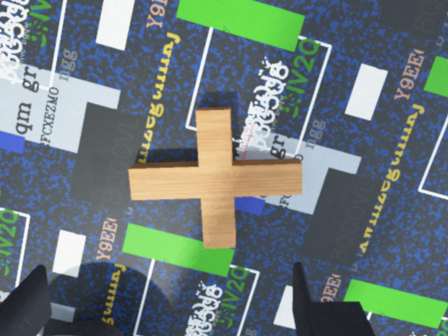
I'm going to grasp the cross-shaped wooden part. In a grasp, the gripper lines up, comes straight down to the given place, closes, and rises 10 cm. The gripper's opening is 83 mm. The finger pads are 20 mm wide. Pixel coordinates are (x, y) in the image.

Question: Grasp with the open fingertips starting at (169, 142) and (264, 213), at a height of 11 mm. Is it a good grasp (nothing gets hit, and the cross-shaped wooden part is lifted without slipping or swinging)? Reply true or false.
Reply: true
